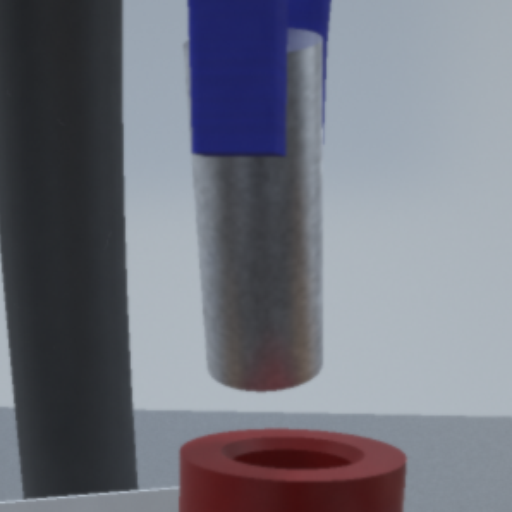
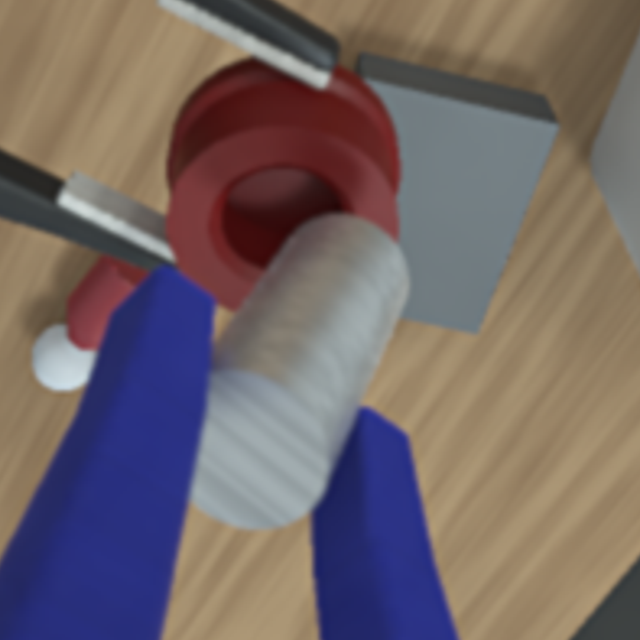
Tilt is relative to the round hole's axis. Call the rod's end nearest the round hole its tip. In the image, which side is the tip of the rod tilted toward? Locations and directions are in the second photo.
Right
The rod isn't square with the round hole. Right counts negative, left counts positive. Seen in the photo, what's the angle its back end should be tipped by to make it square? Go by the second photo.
-14.6°
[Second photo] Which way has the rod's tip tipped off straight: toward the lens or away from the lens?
Away from the lens, by 13.3°.
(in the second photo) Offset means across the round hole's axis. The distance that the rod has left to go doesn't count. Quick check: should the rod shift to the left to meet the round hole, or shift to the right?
It should shift to the left.
